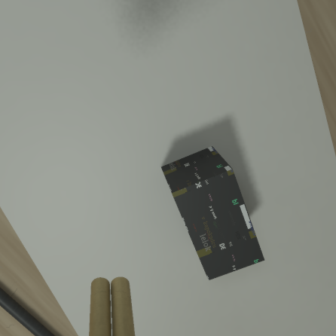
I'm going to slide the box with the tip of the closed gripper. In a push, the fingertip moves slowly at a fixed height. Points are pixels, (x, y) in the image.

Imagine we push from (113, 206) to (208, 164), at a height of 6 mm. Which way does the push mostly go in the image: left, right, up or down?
right

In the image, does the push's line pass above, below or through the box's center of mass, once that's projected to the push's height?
Above it

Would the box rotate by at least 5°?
Yes
